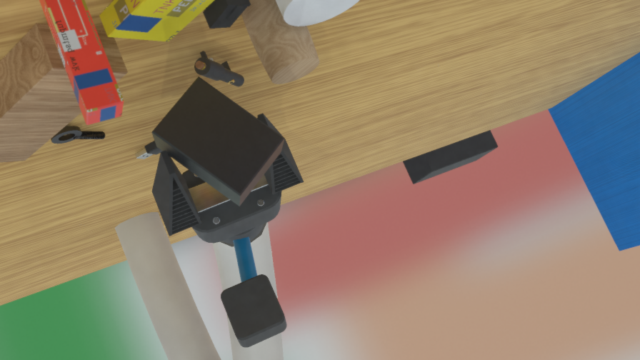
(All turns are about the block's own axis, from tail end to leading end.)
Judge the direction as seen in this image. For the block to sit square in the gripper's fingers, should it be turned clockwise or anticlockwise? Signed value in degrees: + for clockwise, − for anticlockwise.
32
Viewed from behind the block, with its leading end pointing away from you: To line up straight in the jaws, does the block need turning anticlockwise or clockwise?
anticlockwise
